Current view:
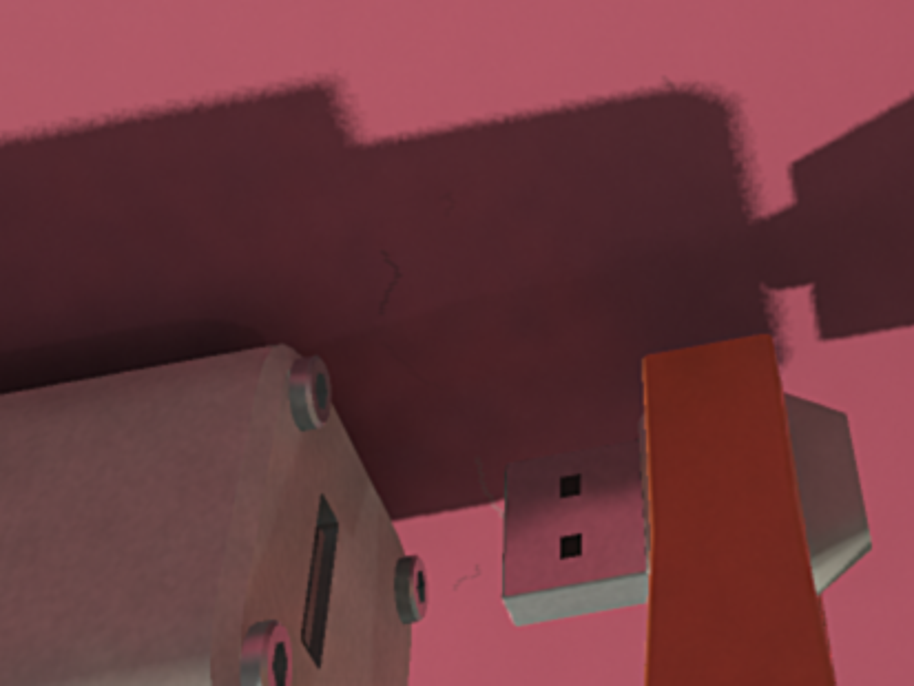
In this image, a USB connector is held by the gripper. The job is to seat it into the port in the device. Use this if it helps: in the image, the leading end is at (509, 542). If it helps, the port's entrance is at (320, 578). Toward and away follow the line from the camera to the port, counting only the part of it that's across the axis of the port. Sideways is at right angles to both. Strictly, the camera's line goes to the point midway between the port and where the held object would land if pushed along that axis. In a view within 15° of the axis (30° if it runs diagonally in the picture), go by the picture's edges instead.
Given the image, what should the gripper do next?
It's lined up and straight, so guide it straight in.

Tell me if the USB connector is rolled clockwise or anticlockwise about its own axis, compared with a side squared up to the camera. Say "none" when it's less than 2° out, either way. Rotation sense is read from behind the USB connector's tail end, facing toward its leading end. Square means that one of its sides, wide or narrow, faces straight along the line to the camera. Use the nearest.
Clockwise

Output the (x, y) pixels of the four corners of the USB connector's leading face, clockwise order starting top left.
(504, 461), (516, 491), (513, 628), (500, 599)

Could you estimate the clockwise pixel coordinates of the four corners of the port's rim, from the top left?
(321, 489), (339, 523), (320, 672), (299, 639)

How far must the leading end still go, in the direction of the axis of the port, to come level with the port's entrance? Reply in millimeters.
16.0 mm

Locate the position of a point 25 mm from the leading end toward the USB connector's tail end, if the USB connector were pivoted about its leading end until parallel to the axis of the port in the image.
(803, 489)

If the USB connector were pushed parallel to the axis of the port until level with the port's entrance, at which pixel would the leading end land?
(320, 577)
